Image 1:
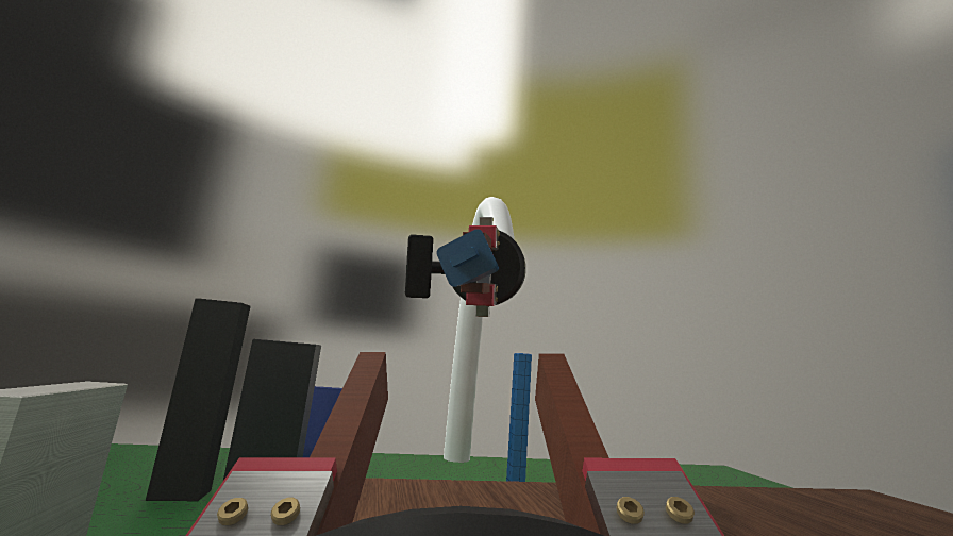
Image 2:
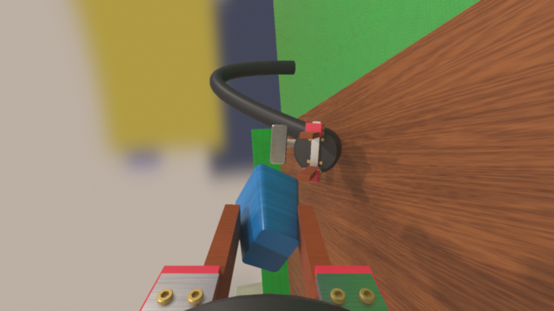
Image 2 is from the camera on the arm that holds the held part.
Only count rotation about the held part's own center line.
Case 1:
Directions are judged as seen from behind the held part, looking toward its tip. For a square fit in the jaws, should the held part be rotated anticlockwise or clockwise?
anticlockwise
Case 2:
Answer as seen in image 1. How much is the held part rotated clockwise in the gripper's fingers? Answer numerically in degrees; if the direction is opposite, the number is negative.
-27
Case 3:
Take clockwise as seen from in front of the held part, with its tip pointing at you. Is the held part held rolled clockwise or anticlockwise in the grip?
anticlockwise
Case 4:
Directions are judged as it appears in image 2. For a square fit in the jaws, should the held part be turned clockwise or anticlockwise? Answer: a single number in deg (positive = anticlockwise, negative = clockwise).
27
